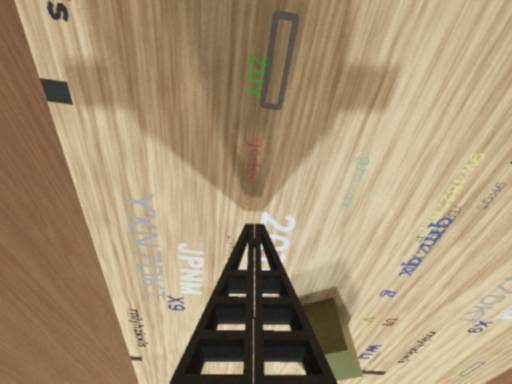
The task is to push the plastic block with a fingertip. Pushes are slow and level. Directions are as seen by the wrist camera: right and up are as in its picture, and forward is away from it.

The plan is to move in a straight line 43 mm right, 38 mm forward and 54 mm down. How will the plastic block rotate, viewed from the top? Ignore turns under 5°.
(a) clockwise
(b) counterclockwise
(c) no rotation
a
